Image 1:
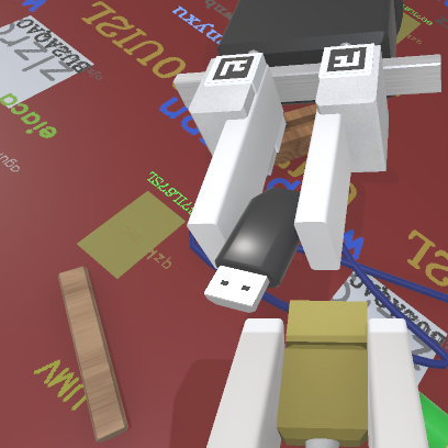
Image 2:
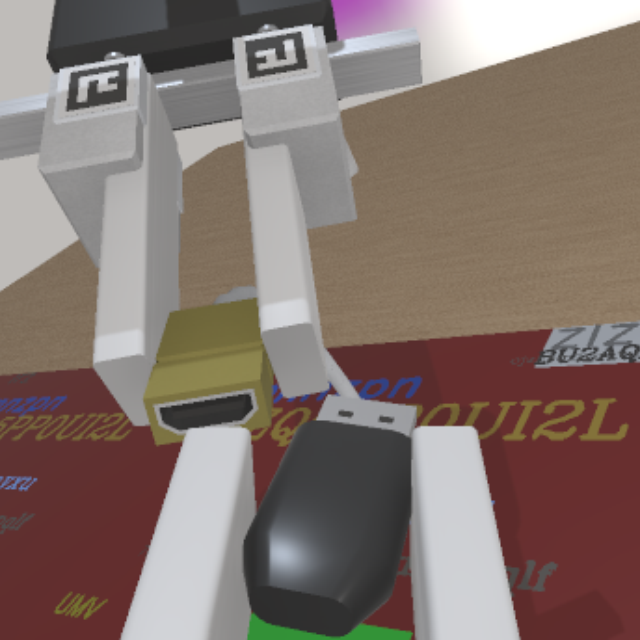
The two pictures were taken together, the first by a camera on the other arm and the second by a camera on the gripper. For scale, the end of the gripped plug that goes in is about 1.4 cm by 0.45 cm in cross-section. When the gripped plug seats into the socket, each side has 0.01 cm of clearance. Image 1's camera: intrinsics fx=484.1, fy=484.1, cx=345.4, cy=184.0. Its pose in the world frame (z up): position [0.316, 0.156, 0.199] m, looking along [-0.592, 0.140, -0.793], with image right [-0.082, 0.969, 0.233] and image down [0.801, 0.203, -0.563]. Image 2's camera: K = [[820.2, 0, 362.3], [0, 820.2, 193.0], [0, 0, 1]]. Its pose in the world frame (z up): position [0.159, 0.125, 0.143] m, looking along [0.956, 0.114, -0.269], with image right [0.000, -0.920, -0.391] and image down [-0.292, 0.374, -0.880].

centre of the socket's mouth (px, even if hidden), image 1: [329, 309]
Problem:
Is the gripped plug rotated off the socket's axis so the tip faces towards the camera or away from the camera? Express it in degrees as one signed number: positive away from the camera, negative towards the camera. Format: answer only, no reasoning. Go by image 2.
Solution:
-3
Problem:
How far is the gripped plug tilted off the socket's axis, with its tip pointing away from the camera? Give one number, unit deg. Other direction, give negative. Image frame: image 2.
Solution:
-3
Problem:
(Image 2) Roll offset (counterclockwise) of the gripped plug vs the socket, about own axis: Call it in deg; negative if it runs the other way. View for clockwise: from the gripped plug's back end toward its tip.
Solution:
-8
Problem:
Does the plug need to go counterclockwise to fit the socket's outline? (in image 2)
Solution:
Yes
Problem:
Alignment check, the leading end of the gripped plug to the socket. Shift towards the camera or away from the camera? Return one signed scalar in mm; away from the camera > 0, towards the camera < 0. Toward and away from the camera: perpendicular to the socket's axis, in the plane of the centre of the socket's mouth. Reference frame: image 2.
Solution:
2
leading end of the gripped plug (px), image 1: [230, 304]
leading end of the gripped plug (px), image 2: [372, 411]
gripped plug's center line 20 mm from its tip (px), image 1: [263, 241]
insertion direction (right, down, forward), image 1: [-0.02, 0.76, -0.65]
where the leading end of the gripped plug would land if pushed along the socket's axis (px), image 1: [228, 313]
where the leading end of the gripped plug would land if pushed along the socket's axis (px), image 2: [371, 402]
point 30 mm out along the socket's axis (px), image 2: [180, 561]
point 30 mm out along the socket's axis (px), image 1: [334, 211]
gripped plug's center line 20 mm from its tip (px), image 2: [338, 504]
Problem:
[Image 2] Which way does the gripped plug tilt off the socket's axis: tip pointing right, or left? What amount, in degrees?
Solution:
17 deg right
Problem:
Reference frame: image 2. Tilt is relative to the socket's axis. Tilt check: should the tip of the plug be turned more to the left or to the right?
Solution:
left
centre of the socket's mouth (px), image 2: [207, 412]
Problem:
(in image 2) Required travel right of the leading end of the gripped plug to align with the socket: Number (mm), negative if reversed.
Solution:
-25
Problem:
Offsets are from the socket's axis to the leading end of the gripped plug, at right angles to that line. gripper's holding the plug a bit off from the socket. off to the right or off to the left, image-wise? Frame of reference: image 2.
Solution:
to the right
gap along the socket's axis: 2 mm
